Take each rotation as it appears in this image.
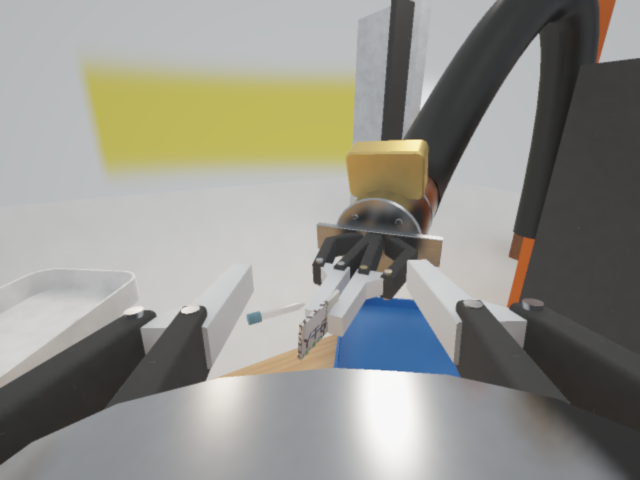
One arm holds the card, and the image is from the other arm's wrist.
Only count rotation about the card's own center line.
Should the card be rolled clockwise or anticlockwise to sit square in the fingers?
Anticlockwise
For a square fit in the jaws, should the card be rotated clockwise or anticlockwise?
Anticlockwise
